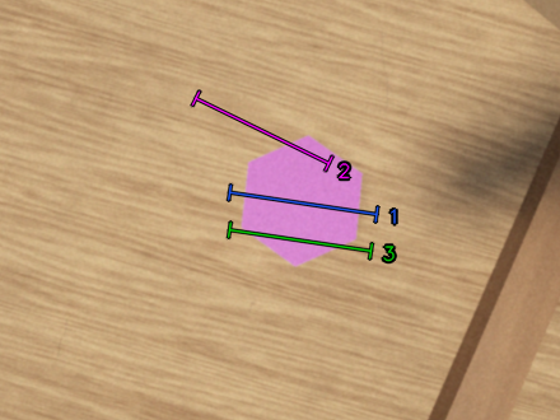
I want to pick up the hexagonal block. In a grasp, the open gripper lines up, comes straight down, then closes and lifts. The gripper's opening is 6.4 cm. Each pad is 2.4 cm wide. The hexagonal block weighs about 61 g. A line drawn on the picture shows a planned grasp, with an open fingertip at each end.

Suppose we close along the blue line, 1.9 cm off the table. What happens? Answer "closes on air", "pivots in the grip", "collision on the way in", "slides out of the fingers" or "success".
success
